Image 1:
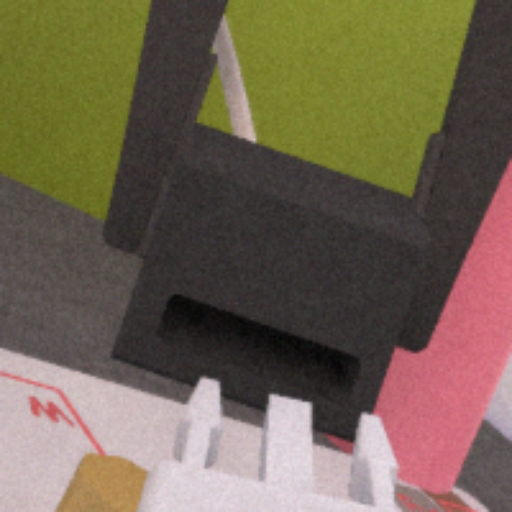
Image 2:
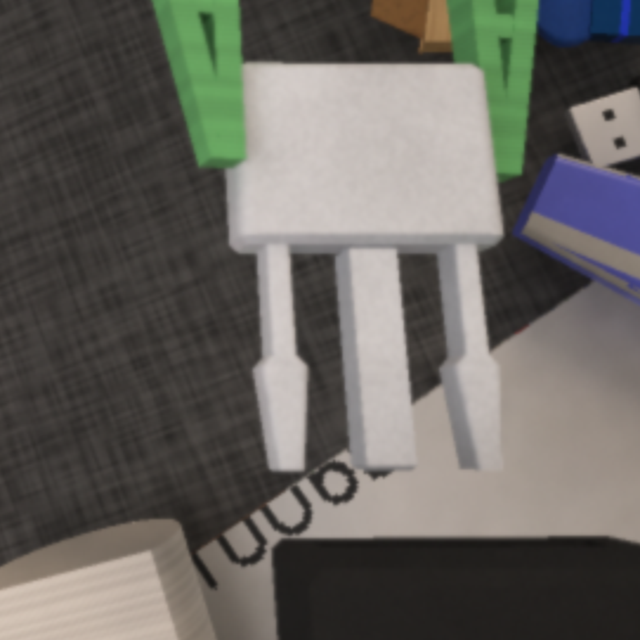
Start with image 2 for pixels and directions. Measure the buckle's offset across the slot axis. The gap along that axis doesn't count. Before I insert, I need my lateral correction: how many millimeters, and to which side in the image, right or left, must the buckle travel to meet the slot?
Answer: 7 mm, right

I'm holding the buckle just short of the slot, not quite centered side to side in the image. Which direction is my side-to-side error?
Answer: Leftward.

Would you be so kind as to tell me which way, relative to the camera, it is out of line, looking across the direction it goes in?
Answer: Away from the camera

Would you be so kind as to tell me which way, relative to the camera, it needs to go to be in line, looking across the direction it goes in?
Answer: Toward the camera

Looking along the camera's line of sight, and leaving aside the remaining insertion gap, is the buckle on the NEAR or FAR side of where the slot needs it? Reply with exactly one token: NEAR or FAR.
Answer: FAR
